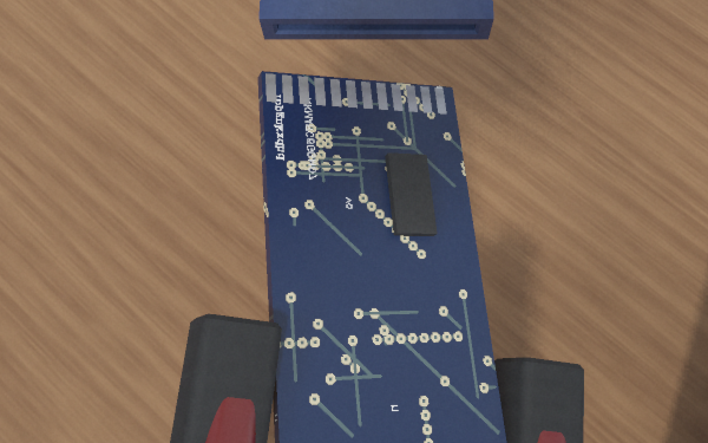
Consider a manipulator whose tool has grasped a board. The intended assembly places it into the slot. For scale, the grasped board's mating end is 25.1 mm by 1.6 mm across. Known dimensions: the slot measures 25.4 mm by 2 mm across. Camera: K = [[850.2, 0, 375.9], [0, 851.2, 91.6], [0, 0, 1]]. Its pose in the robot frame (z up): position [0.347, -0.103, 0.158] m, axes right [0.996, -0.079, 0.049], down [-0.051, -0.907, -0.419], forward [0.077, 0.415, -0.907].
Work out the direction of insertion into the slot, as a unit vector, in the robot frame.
[0.08, 1.00, 0.03]
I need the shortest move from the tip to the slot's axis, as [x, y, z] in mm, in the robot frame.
[2.2, -0.1, -1.2]
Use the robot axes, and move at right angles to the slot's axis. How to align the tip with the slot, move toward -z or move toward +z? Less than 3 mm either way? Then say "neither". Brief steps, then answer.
Move to the right ≈ 2.2 mm, along [1.00, -0.08, 0.04]
Move further from the camera ≈ 1.3 mm, along [0.04, 0.03, -1.00]
z: 2.2 × 0.04 + 1.3 × -1.0 = -1.2 mm
So: neither
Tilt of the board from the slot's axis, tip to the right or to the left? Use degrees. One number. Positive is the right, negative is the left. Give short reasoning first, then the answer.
Tip at (358, 81)
30 mm back along its center line: (384, 330)
If it were straight, that would be at (356, 333)
The difference has a component of 27.6 px to the right
At about 9.2 px/mm, that's 27.6 / 9.2 = 3.0 mm
Its tail end leans asin(3.0 / 30) = 6° that way, so its tip points to the left
So: -6
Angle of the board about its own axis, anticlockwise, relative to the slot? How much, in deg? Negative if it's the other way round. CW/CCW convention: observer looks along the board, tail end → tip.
-22
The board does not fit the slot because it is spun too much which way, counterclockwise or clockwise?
clockwise
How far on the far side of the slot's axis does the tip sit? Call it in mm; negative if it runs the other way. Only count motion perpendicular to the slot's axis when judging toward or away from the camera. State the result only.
-1.3
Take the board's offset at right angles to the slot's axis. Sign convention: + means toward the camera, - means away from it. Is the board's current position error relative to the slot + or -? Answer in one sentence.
The error is +.
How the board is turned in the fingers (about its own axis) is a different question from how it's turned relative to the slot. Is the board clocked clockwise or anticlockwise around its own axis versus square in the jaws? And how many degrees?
Anticlockwise, 1 deg
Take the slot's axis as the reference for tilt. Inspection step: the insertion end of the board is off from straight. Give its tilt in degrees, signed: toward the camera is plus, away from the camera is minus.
-2°
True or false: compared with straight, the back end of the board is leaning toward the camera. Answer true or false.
true
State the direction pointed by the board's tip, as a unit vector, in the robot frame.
[-0.02, 1.00, -0.01]
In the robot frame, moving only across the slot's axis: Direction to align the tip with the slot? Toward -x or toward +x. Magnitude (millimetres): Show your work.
Move to the right ≈ 2.2 mm, along [1.00, -0.08, 0.04]
Move further from the camera ≈ 1.3 mm, along [0.04, 0.03, -1.00]
x: 2.2 × 1.0 + 1.3 × 0.04 = 2.3 mm
So: +x, 2.3 mm
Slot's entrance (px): (376, 29)
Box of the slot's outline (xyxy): [276, 26, 476, 33]
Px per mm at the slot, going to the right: 7.8
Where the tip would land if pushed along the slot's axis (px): (359, 24)
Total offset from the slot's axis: 2.5 mm
